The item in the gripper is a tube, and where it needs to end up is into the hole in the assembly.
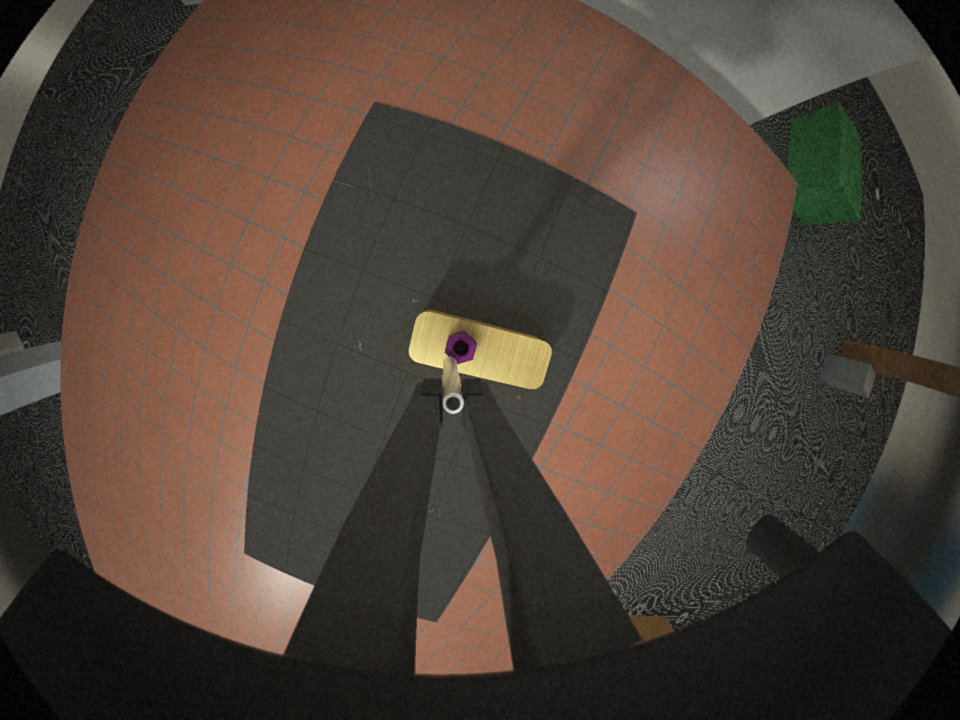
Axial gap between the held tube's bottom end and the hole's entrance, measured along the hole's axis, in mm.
Unclear from nearly end-on: roughly 0 to 11 mm. A side view would settle it.
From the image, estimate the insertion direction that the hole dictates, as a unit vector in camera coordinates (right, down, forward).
[-0.07, -0.18, 0.98]
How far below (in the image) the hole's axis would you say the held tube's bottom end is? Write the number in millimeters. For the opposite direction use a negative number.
7.8
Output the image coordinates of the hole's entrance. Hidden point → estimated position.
[460, 348]
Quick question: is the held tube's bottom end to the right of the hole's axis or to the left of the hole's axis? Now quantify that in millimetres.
Left, 6.4 mm
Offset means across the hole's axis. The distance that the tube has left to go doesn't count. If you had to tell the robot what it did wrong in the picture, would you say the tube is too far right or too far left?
I'd say it's too far left.
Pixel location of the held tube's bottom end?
[449, 363]
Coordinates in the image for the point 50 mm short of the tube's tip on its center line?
[451, 387]
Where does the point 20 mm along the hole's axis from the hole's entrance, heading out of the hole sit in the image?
[462, 354]
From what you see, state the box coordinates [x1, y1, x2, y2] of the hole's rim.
[453, 341, 468, 355]
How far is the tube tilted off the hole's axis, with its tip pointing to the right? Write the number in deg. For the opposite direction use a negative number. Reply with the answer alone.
-1
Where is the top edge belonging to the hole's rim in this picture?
[460, 341]
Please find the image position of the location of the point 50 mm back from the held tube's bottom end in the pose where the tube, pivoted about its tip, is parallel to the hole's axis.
[450, 387]
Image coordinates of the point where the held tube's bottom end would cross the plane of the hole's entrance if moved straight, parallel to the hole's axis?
[449, 362]
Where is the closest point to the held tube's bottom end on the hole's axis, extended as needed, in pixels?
[461, 349]
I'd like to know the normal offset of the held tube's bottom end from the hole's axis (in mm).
10.0 mm
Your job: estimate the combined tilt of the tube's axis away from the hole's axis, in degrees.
1°
